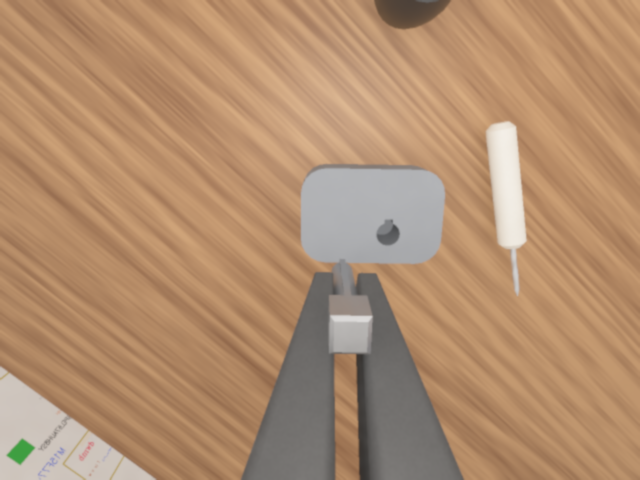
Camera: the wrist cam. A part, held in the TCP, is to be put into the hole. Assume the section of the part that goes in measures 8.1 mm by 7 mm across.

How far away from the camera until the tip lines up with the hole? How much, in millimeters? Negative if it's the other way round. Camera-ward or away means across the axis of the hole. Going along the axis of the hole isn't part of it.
-5.1
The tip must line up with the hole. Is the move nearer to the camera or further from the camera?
Nearer
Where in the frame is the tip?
(341, 272)
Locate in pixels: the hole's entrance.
(388, 234)
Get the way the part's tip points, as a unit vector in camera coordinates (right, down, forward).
[0.00, -0.26, 0.96]
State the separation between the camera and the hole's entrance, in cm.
15.1 cm
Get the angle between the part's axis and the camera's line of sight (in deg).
20 degrees
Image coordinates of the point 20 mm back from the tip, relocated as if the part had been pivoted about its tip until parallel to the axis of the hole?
(345, 295)
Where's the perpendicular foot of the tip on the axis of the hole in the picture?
(391, 240)
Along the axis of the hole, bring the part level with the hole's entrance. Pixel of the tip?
(340, 264)
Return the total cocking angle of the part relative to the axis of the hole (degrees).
0 degrees
